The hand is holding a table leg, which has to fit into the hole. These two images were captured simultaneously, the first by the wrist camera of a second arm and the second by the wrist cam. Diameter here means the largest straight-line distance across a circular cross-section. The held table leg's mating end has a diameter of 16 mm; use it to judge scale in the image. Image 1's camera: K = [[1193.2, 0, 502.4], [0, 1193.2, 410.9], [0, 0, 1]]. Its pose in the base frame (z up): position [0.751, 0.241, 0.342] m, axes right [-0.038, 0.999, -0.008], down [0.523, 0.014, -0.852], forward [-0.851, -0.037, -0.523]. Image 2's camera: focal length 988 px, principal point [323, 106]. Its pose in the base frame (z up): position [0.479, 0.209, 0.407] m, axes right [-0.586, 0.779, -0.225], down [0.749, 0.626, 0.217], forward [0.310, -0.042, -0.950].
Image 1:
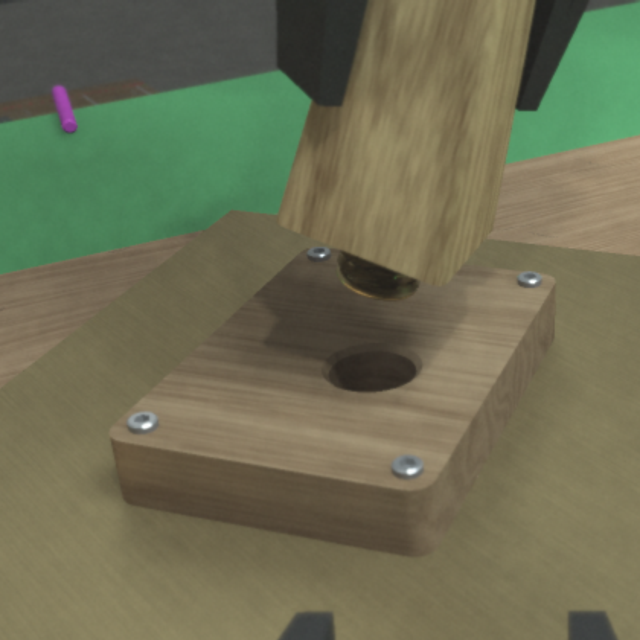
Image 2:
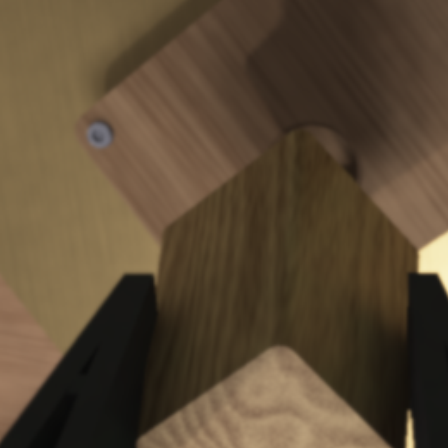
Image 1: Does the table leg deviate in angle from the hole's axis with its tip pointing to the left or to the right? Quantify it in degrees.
left, 15 degrees
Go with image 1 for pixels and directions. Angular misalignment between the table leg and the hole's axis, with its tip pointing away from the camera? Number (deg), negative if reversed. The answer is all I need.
+4
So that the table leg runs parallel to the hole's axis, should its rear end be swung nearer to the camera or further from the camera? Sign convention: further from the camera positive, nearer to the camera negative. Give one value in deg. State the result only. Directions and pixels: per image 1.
+4
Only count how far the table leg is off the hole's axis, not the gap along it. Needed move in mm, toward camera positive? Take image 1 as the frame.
-1 mm
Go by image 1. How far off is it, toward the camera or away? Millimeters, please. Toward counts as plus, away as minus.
+1 mm
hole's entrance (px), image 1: [372, 366]
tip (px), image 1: [376, 280]
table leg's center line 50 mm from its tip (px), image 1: [439, 16]
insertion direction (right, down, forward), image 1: [0.01, 0.85, 0.52]
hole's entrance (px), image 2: [313, 170]
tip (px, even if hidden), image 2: [294, 211]
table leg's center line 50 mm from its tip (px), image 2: [276, 400]
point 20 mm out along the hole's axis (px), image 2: [286, 201]
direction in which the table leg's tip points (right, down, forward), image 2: [0.02, -0.39, 0.92]
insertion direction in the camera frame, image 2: [0.23, -0.22, 0.95]
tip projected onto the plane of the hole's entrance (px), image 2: [319, 181]
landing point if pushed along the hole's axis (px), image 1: [382, 369]
